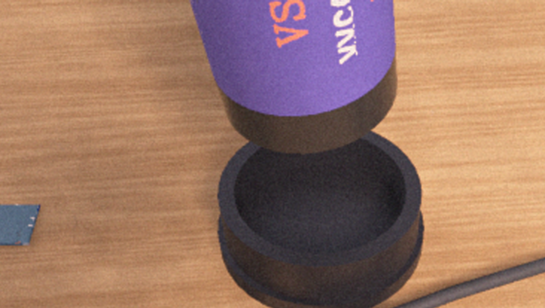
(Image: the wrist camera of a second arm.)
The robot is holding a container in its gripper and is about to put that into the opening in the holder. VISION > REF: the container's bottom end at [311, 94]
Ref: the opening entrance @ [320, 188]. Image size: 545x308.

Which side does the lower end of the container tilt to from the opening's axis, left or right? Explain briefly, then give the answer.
Lower end at [311, 94]
20 mm back along its center line: [298, 28]
If it were straight, that would be at [308, 24]
The difference has a component of 9.4 px left
At about 4.25 px/mm, that's 9.4 / 4.25 = 2.2 mm
Its rear end leans asin(2.2 / 20) = 6° that way, so its lower end points right
So: right
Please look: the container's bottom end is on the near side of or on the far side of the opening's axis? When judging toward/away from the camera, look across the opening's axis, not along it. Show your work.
Lower end at [311, 94], opening at [320, 188]
Gap along the axis ≈ 36.9 mm
Pushed straight in, it lands at [315, 197]
Its miss has a component of 9.2 px to the near side
Scale that way ≈ 2.39 px/mm
Offset = 9.2 / 2.39 = 3.8 mm
So: near side
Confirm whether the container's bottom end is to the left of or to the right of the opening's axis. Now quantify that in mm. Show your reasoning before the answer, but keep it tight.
Lower end at [311, 94], opening at [320, 188]
Gap along the axis ≈ 36.9 mm
Pushed straight in, it lands at [315, 197]
Its miss has a component of 5.7 px left
Scale that way ≈ 3.34 px/mm
Offset = 5.7 / 3.34 = 1.7 mm
So: 1.7 mm left
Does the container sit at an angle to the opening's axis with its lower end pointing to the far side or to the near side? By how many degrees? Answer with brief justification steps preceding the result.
Lower end at [311, 94]
20 mm back along its center line: [298, 28]
If it were straight, that would be at [308, 24]
The difference has a component of 3.2 px to the near side
At about 2.52 px/mm, that's 3.2 / 2.52 = 1.3 mm
Its rear end leans asin(1.3 / 20) = 4° that way, so its lower end points to the far side
So: 4° to the far side
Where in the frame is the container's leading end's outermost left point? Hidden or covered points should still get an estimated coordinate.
[232, 102]
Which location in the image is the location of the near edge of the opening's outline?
[323, 253]
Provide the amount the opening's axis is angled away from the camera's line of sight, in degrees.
46
